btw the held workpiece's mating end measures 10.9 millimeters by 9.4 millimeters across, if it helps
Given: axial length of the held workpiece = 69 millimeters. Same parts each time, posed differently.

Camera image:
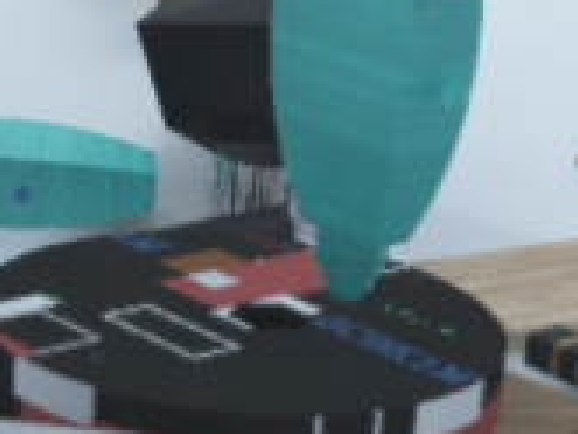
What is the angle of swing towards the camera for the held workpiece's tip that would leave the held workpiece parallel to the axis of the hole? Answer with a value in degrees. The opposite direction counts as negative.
0
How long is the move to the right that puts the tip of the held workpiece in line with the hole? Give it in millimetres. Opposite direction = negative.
-10.9
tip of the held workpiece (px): x=347, y=294

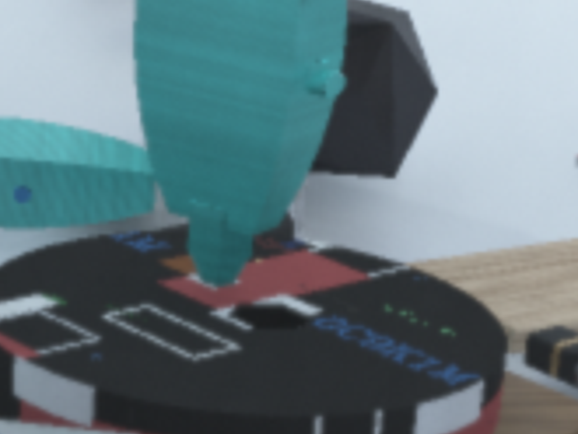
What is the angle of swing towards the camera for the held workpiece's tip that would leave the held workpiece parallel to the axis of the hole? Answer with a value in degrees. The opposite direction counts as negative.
0
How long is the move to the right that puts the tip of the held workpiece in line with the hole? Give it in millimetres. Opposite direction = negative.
7.9
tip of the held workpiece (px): x=217, y=280

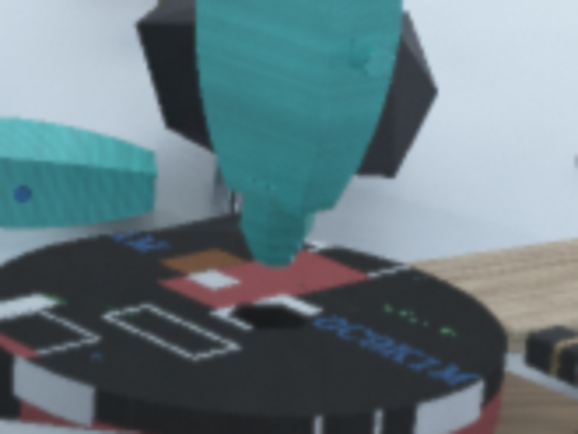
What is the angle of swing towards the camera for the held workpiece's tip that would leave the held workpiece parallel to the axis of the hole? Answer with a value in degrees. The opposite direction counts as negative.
0
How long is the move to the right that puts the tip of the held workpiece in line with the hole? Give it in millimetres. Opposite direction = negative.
0.0
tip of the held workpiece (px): x=274, y=262

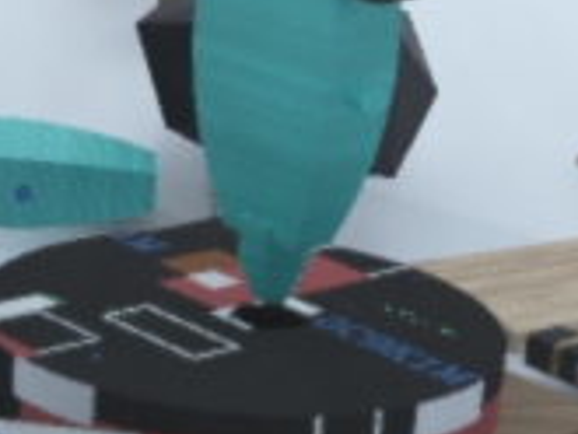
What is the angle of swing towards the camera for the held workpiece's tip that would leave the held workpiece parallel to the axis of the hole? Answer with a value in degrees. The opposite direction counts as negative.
0
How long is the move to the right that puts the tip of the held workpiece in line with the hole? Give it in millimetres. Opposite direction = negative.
0.0
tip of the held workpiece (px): x=271, y=297

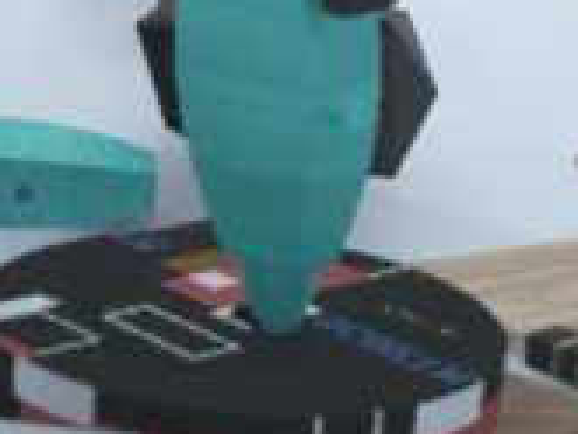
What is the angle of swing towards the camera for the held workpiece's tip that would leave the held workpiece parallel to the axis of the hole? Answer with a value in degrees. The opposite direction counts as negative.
-2
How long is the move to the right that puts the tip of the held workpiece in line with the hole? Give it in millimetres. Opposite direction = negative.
-1.9
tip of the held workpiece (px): x=281, y=326

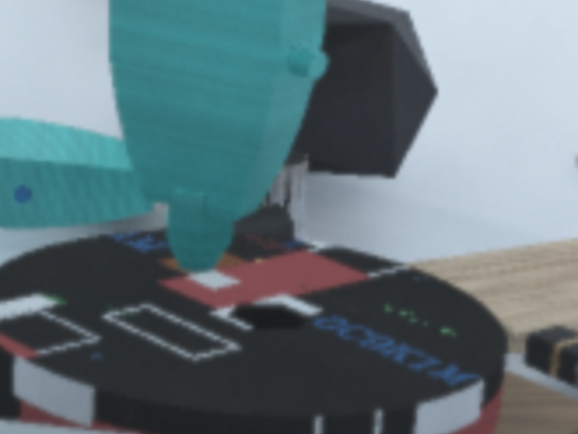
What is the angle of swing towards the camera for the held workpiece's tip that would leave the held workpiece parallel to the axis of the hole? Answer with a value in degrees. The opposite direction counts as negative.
0
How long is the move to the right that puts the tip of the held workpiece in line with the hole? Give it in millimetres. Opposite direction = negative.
11.2
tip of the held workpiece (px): x=195, y=267

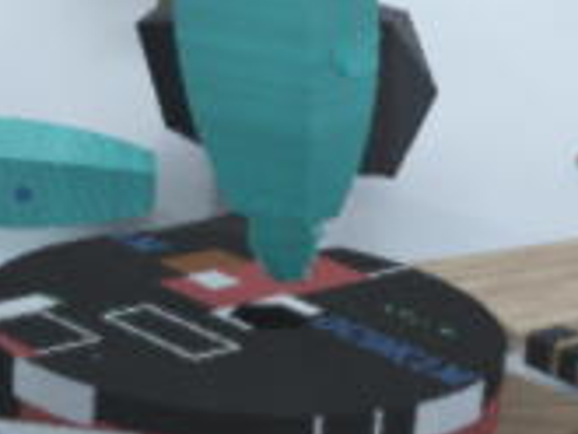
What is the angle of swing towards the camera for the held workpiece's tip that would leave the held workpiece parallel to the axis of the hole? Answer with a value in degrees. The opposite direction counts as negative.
-1
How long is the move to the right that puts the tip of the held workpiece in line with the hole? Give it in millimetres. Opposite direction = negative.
-2.3
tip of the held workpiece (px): x=288, y=278

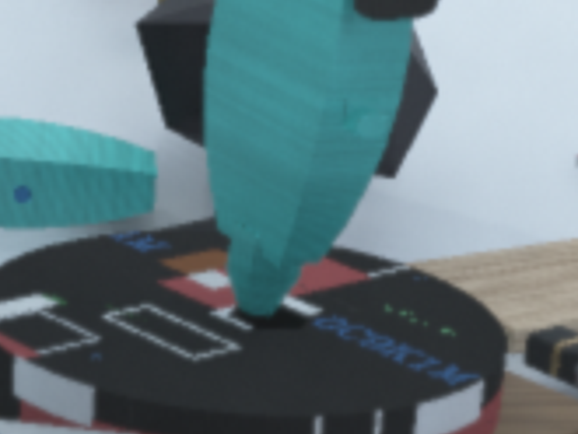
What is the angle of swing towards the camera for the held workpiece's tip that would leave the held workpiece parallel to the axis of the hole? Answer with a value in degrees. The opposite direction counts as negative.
0
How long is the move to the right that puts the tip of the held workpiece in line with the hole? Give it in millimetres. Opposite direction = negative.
2.0
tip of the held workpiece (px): x=256, y=309
